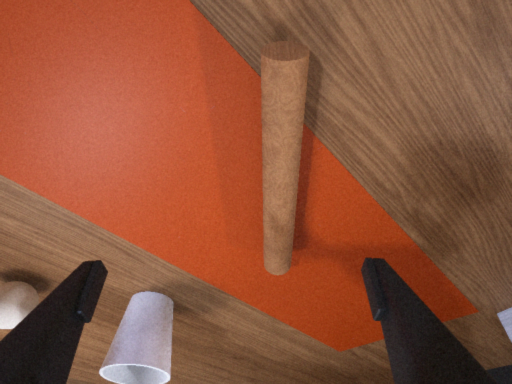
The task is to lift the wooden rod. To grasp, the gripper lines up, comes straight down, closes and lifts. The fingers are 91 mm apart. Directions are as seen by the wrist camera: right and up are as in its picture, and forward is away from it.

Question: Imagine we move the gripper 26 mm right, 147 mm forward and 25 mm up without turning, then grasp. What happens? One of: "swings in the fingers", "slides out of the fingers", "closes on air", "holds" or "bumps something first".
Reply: holds

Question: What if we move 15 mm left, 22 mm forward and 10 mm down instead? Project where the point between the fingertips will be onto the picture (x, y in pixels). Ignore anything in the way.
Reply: [199, 276]

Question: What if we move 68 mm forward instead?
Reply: [241, 238]

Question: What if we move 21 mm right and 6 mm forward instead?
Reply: [292, 260]
